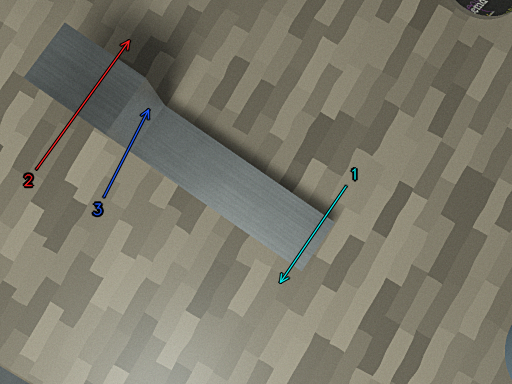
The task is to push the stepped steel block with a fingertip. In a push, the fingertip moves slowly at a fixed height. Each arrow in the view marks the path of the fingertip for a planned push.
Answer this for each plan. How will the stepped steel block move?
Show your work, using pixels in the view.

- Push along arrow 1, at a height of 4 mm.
Center of mass: (148, 127)
Path: (346, 186) to (280, 282)
Looking along the push, its line passes 107 mm left of the center of mass.
Pushing on the left turns it clockwise.
Answer: It slides, and turns clockwise by about 25° (seen from above).
